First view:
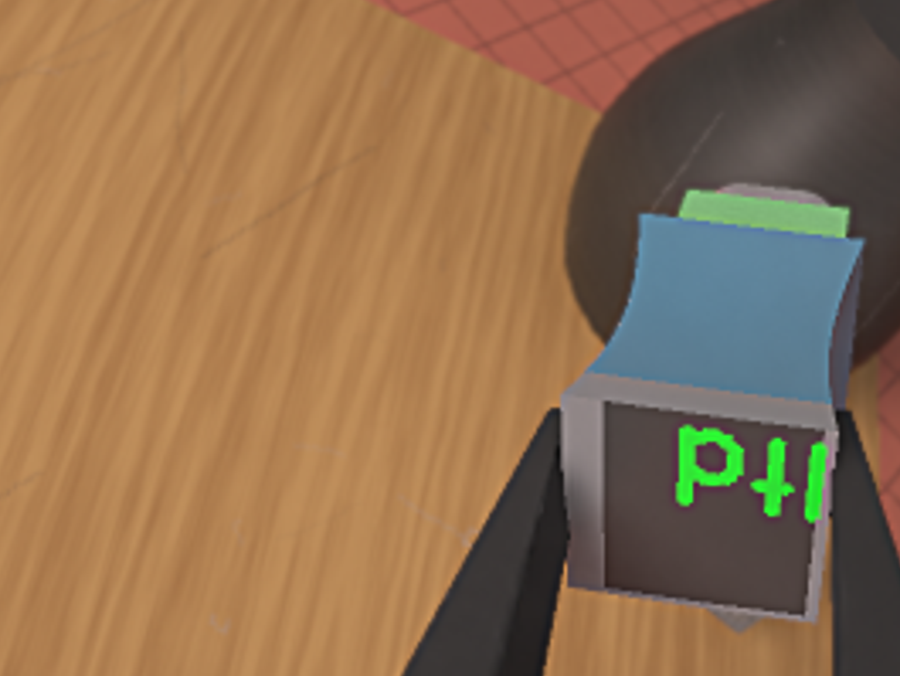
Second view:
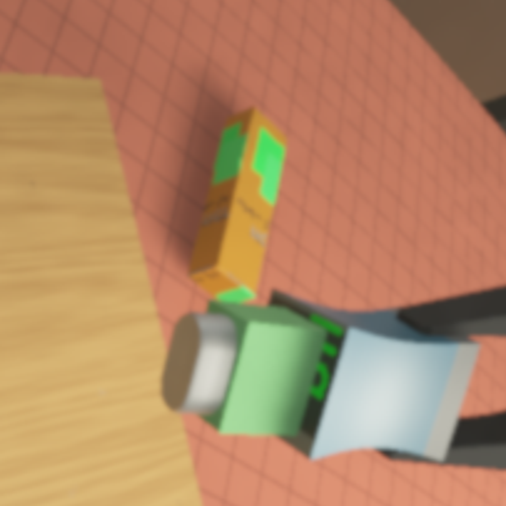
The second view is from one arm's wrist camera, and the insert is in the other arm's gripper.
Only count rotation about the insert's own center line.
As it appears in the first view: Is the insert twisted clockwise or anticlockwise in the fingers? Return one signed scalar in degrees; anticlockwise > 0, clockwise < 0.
-5

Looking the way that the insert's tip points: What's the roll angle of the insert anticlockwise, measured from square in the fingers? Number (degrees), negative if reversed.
-5

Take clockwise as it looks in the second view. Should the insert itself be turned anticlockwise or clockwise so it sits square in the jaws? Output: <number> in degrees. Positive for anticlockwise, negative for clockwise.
-5

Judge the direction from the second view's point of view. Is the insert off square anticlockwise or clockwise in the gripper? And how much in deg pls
anticlockwise, 5°
